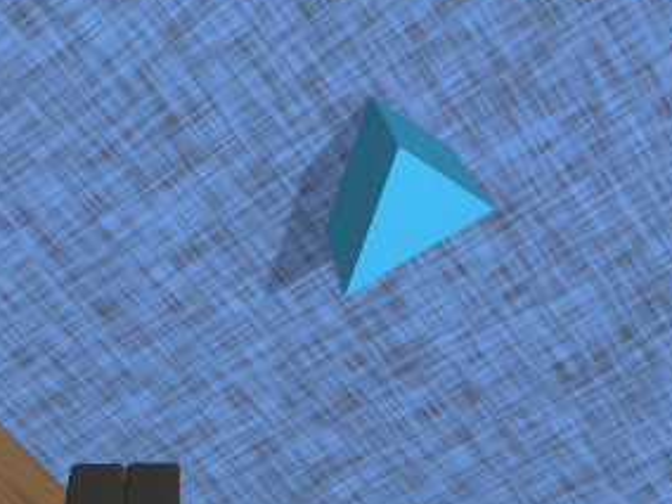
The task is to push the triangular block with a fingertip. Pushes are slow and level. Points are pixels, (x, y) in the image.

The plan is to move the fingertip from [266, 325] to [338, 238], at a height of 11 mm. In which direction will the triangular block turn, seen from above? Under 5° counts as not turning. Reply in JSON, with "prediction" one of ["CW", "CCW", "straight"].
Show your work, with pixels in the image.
In the image, it goes mostly up.
The center of mass is at [396, 187]. Projected to the push's height, it's at [390, 175].
The push's line passes through the center of mass.
Pushing up, through the center of mass, slides it with almost no turn.
Answer: {"prediction": "straight"}
